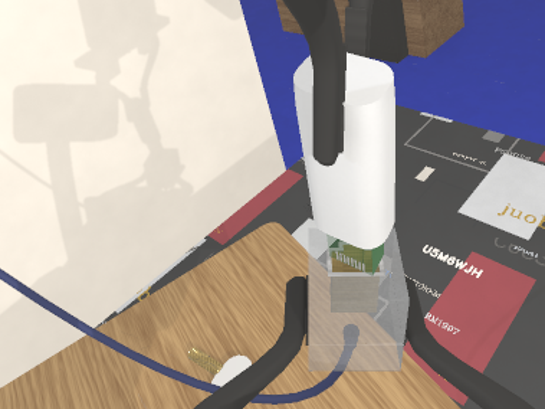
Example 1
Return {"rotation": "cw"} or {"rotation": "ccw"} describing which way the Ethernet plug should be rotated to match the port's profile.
{"rotation": "ccw"}

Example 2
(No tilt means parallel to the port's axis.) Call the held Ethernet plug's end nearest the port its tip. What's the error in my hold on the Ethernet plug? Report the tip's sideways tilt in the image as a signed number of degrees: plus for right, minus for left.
4°

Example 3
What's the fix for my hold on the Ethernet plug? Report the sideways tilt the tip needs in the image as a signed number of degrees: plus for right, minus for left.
-4°

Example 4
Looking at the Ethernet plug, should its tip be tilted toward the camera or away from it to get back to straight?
toward

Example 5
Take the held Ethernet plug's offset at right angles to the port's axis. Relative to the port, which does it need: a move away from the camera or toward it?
away

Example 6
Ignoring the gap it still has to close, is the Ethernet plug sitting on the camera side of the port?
Yes
